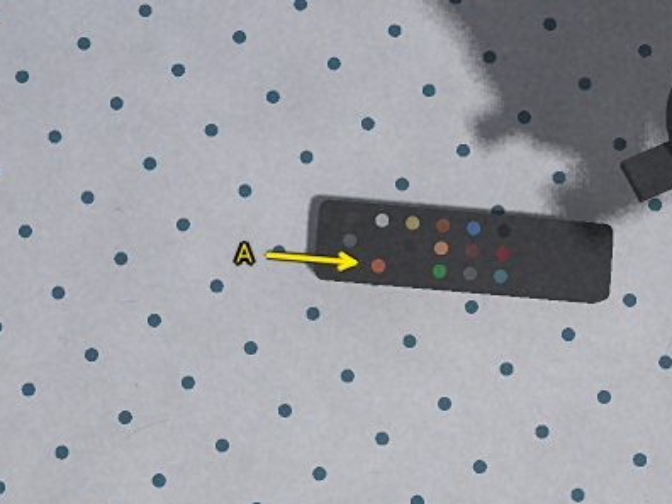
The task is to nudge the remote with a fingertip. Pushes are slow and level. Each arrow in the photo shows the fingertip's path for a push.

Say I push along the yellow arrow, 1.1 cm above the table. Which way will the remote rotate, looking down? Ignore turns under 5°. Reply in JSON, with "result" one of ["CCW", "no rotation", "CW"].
{"result": "no rotation"}
